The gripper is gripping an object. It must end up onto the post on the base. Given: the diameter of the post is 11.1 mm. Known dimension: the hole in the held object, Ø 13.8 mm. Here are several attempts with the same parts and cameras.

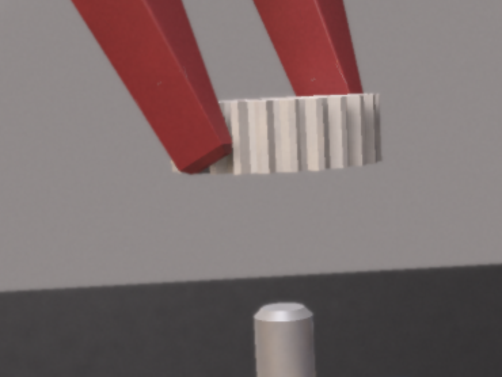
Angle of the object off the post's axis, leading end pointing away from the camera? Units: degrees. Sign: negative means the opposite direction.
0

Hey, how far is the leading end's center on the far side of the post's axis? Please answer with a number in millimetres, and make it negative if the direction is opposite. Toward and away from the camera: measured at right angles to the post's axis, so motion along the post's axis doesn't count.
0.0
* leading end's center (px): (276, 165)
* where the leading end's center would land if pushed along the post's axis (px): (282, 307)
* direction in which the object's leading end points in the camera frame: [0.05, 0.99, 0.14]
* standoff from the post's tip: 26.9 mm

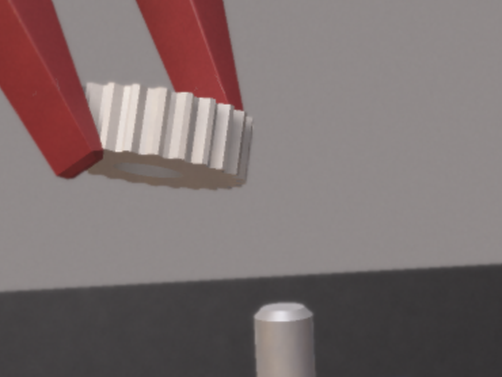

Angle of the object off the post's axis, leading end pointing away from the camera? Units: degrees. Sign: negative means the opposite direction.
-14

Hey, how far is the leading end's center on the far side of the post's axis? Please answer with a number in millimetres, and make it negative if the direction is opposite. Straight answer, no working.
11.5
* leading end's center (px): (148, 170)
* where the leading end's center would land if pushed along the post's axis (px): (156, 302)
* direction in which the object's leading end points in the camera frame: [-0.13, 0.99, -0.11]
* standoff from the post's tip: 26.3 mm

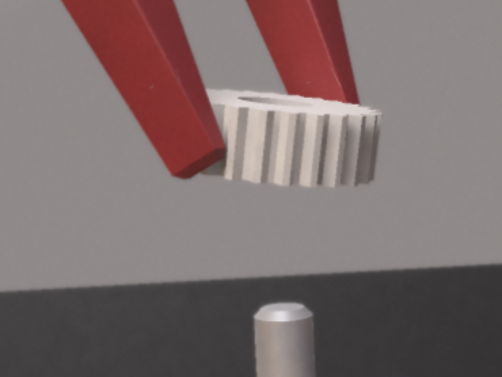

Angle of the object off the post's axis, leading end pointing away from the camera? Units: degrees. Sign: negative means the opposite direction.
4

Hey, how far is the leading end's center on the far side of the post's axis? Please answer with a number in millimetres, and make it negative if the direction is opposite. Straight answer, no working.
-2.2
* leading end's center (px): (268, 167)
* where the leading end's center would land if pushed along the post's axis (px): (275, 309)
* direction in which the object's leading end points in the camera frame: [-0.09, 0.97, 0.21]
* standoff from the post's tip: 26.6 mm

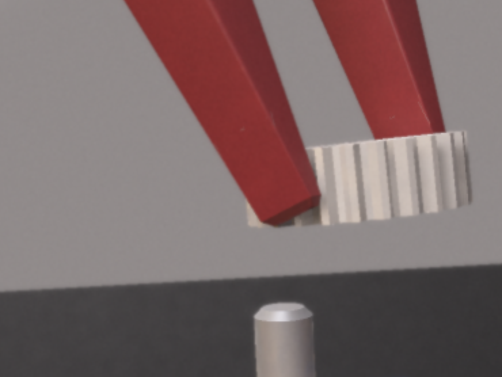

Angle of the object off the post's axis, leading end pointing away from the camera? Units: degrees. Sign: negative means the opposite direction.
-3

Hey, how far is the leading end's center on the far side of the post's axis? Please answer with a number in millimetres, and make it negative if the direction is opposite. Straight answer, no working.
-13.2
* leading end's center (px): (359, 213)
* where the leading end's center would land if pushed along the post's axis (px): (363, 319)
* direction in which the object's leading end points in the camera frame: [0.11, 0.99, 0.08]
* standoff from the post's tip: 18.8 mm

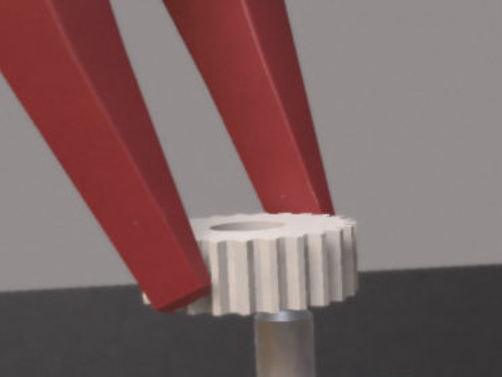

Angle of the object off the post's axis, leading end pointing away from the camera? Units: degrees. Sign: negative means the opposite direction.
0

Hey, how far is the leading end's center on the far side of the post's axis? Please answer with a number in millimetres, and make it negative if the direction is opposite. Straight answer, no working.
-8.2
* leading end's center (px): (250, 292)
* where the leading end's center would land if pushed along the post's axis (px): (252, 317)
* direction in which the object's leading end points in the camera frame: [0.05, 0.99, 0.14]
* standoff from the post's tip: 4.6 mm

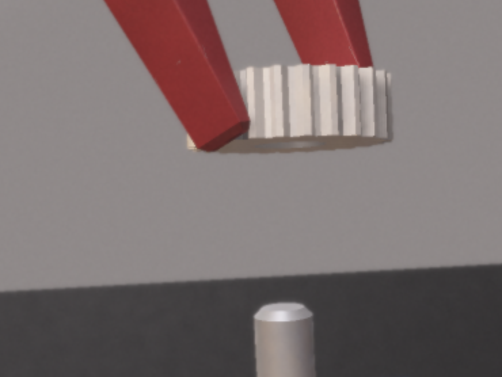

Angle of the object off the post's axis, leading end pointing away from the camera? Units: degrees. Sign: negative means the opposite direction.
-8

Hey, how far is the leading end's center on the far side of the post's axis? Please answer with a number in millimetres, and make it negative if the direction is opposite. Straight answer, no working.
4.5
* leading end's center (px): (289, 145)
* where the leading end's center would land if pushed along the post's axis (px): (296, 301)
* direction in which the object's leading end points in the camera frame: [0.04, 1.00, 0.00]
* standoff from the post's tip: 30.2 mm

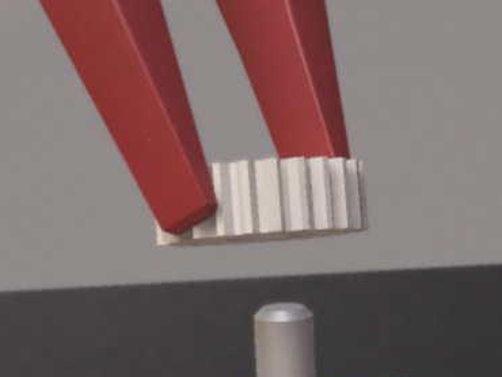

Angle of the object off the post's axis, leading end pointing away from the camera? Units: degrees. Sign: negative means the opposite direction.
-11

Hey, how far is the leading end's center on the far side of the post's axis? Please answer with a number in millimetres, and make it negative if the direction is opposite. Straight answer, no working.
-4.1
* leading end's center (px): (262, 237)
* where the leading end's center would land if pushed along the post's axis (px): (266, 312)
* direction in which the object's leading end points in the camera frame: [0.07, 1.00, -0.05]
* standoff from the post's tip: 13.9 mm

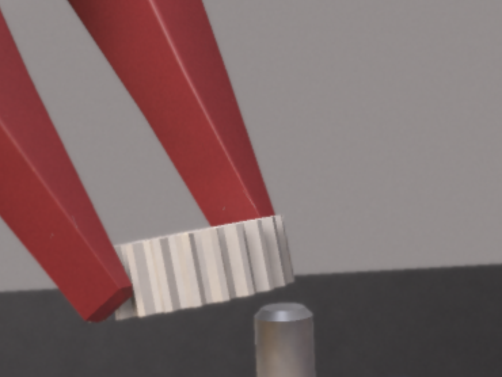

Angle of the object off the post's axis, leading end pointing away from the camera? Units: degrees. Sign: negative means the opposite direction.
-6

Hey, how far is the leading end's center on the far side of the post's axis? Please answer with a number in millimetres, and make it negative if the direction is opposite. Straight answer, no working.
-6.3
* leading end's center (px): (190, 299)
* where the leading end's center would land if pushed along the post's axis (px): (191, 318)
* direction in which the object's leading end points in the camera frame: [0.18, 0.98, 0.02]
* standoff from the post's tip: 3.5 mm
